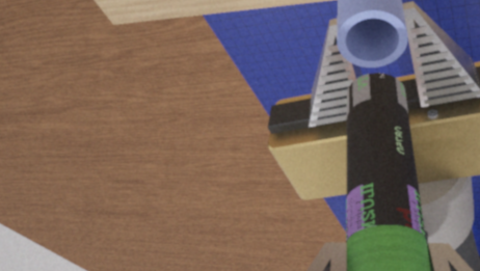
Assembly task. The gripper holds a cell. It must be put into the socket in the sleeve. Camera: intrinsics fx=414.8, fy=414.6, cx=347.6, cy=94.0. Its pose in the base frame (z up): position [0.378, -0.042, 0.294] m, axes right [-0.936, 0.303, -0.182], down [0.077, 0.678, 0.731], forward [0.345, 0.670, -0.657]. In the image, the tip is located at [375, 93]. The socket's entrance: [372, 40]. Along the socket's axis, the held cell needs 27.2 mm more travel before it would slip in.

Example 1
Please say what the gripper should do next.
It's lined up and straight, so push it straight in.
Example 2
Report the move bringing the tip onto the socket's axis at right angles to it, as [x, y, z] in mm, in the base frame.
[-0.2, 0.0, 0.0]
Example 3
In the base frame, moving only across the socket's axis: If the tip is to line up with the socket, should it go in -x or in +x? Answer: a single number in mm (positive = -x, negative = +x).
0.2
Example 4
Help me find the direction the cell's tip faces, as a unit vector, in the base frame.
[0.19, 0.00, -0.98]
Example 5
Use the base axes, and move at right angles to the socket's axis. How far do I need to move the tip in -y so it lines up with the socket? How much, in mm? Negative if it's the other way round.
0.0
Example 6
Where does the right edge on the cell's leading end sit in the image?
[405, 91]
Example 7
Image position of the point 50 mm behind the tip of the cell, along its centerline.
[386, 247]
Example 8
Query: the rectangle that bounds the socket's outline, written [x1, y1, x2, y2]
[345, 18, 399, 61]
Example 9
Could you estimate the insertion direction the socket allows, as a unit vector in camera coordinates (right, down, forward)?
[-0.01, -0.70, 0.71]
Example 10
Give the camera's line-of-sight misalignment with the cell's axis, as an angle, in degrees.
45 degrees
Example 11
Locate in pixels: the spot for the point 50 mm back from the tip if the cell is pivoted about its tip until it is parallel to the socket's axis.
[387, 247]
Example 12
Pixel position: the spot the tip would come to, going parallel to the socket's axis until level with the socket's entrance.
[371, 40]
